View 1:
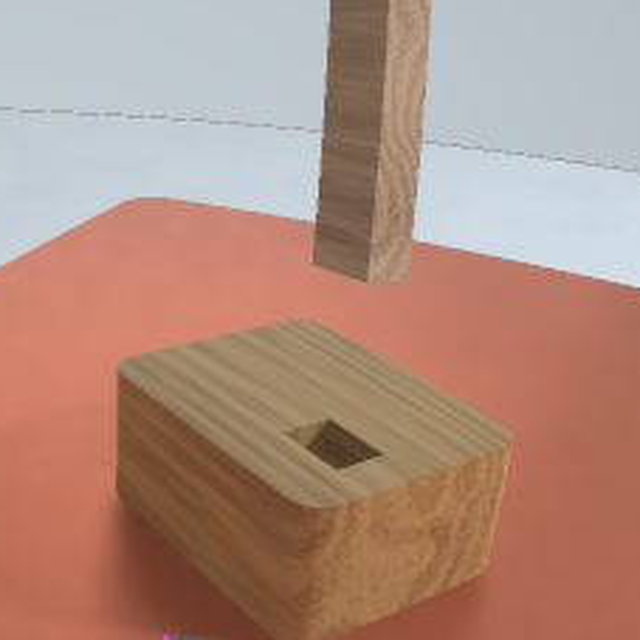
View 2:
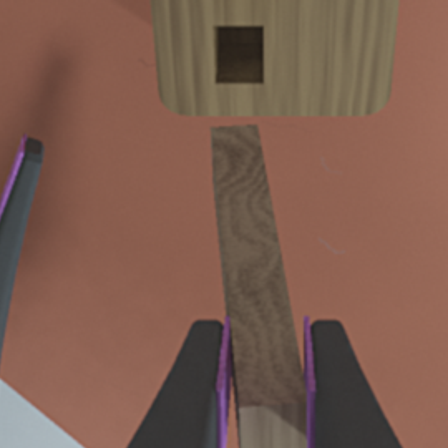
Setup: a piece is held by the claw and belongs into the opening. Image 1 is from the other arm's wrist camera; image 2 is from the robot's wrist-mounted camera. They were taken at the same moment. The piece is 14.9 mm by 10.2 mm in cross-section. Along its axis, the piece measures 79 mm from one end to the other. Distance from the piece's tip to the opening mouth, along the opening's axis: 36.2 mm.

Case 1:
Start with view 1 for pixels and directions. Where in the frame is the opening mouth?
[332, 443]

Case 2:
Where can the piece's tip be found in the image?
[359, 272]

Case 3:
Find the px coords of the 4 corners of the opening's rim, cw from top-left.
[282, 432], [329, 418], [384, 454], [336, 470]

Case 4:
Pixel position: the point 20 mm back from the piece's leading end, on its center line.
[369, 162]

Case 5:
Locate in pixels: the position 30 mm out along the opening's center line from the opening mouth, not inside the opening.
[347, 300]

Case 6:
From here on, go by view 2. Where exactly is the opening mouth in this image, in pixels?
[238, 55]

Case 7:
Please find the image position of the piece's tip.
[234, 154]

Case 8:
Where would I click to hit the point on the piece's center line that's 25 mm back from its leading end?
[244, 223]

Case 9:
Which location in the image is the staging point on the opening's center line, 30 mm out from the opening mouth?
[235, 128]

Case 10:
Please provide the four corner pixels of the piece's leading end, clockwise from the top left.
[210, 127], [257, 124], [258, 181], [212, 184]

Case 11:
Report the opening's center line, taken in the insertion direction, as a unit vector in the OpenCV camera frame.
[0.00, -0.61, 0.79]

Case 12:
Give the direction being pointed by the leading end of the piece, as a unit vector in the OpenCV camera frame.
[-0.11, -0.53, 0.84]

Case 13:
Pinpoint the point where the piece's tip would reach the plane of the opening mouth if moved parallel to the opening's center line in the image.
[239, 63]

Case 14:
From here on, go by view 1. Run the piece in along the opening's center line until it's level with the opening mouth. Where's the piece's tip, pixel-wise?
[341, 448]

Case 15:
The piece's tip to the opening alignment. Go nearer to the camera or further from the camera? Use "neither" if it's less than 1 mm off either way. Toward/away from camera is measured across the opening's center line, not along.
further

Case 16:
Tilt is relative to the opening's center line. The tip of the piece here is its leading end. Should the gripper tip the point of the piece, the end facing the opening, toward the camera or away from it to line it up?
Away from it

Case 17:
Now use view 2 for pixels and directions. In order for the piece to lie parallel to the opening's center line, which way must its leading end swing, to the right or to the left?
right

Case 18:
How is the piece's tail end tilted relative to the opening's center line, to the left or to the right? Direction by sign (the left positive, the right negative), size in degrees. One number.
-6
